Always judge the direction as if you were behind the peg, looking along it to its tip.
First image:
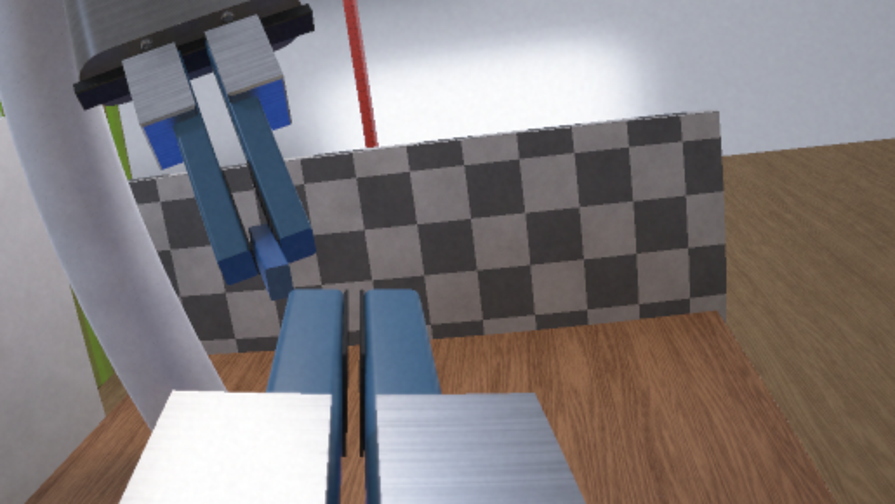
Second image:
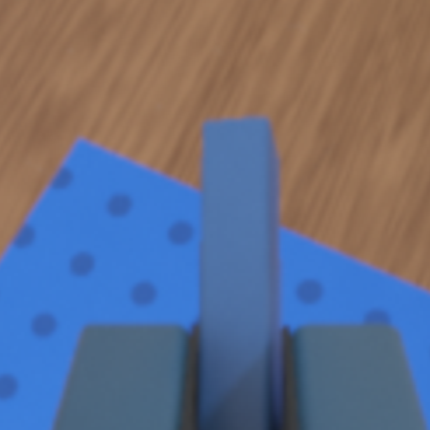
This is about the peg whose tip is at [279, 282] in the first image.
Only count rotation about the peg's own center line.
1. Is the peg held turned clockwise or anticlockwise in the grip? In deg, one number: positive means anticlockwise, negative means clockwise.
9
